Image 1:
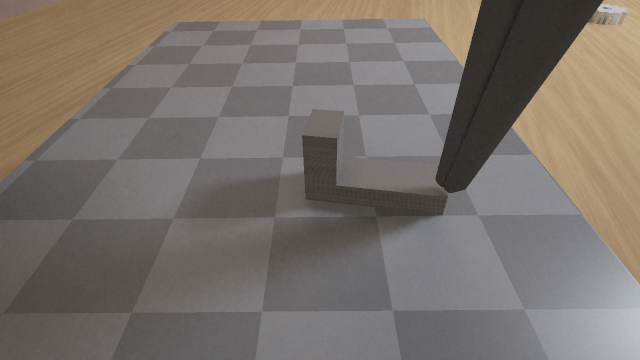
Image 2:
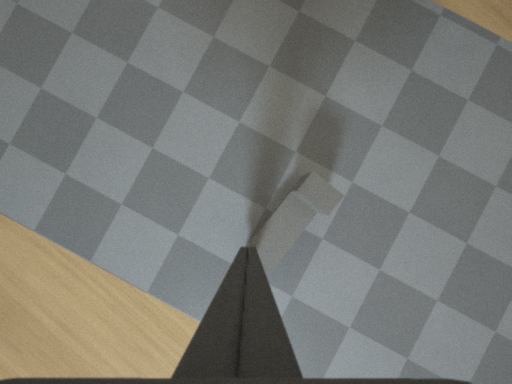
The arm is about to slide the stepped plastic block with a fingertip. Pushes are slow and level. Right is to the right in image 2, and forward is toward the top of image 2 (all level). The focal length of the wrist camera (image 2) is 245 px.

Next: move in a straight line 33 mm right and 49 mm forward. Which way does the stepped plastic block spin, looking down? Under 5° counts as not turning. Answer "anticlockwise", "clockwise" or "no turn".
clockwise

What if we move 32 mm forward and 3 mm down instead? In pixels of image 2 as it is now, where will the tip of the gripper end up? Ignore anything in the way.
(248, 208)

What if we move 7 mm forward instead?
(248, 242)

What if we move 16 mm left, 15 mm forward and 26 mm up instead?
(220, 238)
